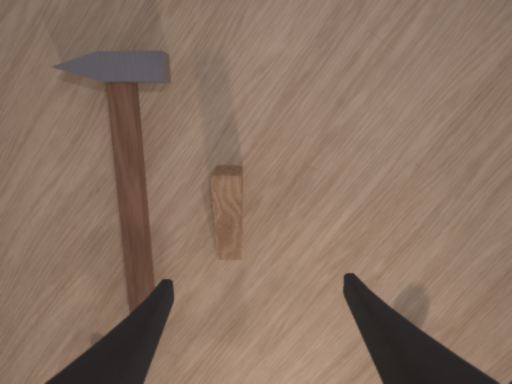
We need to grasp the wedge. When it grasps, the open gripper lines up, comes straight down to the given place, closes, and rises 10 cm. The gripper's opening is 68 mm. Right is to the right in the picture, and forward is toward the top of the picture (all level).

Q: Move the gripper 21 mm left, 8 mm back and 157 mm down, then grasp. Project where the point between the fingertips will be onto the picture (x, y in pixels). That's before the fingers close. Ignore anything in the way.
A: [230, 203]

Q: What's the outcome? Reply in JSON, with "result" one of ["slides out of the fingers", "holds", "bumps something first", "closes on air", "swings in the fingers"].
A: {"result": "holds"}

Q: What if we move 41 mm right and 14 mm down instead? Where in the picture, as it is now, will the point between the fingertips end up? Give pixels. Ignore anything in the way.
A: [350, 270]

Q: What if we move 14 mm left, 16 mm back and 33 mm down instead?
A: [228, 283]
